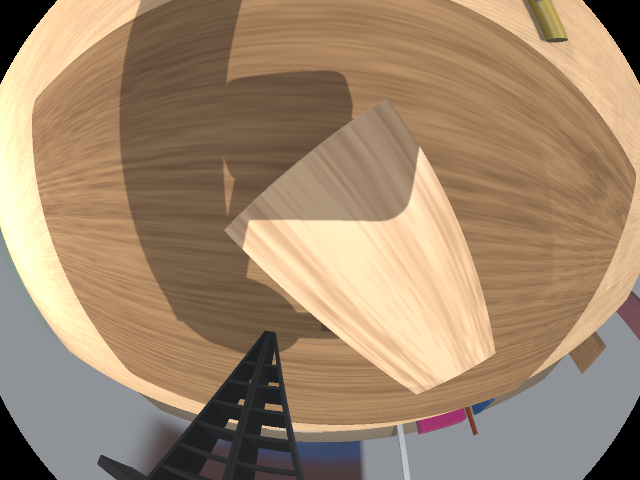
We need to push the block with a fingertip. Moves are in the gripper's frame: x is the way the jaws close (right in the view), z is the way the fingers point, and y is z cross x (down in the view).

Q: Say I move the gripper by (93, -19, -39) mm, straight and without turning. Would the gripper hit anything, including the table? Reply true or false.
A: true

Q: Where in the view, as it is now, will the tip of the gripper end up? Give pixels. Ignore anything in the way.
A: (474, 373)

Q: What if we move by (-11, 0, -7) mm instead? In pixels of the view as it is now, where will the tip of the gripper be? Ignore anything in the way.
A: (249, 345)
